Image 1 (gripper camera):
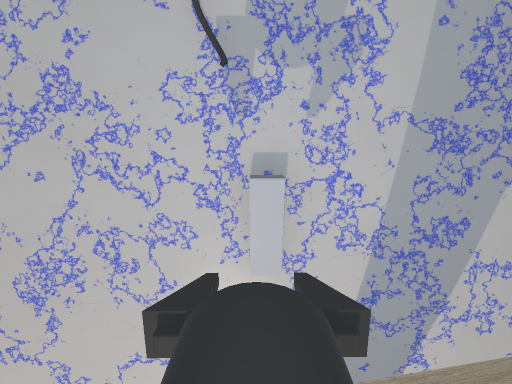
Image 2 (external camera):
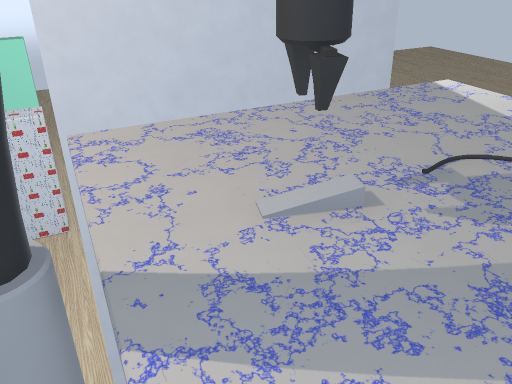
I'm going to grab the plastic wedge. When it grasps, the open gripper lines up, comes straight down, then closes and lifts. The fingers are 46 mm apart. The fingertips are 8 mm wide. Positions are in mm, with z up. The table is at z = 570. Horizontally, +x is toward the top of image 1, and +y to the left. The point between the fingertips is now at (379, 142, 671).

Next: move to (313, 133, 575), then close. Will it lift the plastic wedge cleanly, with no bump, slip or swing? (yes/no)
no

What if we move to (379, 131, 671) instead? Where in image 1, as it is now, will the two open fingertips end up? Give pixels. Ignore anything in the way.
(236, 278) and (311, 278)

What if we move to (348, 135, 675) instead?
(230, 327) and (303, 326)

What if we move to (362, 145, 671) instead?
(214, 303) and (288, 302)

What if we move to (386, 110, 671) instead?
(270, 267) and (346, 266)
